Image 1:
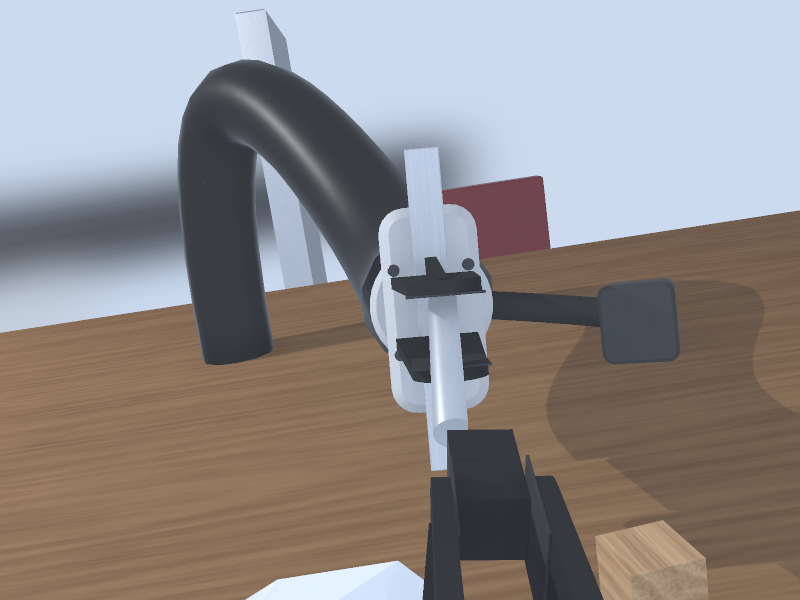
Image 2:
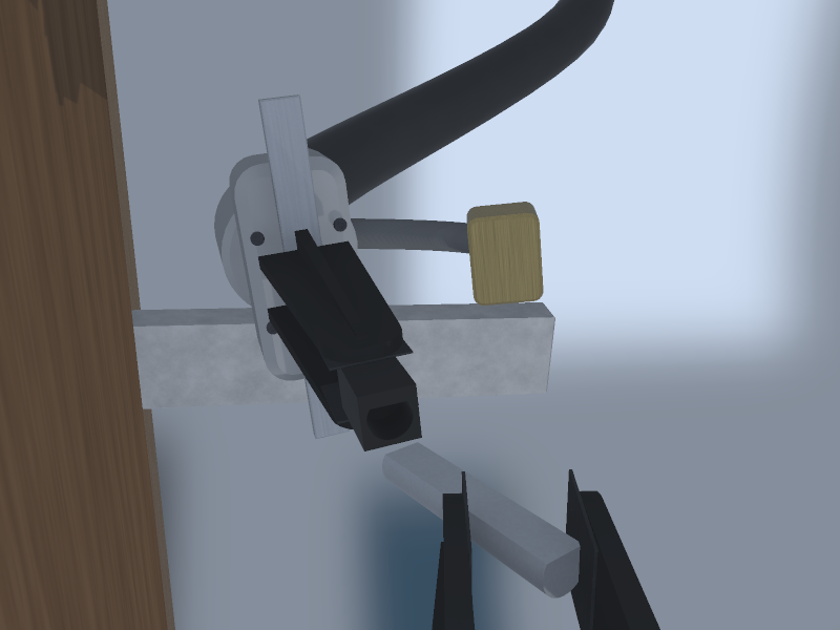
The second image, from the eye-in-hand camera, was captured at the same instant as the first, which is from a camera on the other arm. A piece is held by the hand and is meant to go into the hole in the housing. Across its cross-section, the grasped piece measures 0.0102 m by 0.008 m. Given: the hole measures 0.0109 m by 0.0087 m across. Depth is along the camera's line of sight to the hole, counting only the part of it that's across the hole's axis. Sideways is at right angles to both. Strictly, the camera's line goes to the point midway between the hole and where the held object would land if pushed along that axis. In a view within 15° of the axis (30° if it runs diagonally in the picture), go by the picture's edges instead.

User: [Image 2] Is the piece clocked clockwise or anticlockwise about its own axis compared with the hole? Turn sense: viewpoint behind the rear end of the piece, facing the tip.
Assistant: clockwise
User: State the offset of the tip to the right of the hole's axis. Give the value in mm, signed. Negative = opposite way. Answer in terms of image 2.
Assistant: -2.4
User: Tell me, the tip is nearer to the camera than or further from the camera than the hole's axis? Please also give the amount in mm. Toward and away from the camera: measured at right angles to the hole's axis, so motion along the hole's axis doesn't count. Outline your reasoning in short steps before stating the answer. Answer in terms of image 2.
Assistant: Image 2: tip at (402, 460), hole at (390, 418)
Image 1: tip at (455, 433), hole at (479, 457)
Let g be the gap along the axis, d the offset away from image 2's camera, and s the offset to the right in image 2
s ≈ -2.4 mm
In image 2 it looks 9.0 mm out along the axis: 0.5 g + 0.86 d + 0.01 s = 9.0
In image 1 it looks -4.4 mm across the axis (right is positive): -0.87 d + 0.5 s = -4.4
Solving: g = 11.7 mm, d = 3.7 mm
Final answer: 3.7 mm further
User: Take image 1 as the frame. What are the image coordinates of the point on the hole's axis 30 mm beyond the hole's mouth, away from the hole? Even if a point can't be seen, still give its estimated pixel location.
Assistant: (467, 392)
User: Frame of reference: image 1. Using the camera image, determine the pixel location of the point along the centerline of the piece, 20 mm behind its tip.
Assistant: (451, 372)
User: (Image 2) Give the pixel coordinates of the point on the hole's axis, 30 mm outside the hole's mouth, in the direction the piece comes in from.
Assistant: (431, 486)
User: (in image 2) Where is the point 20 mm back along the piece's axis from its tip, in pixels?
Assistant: (461, 499)
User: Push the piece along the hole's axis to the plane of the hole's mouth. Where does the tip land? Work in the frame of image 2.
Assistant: (388, 435)
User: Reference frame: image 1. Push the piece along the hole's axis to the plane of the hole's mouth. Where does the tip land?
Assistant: (459, 461)
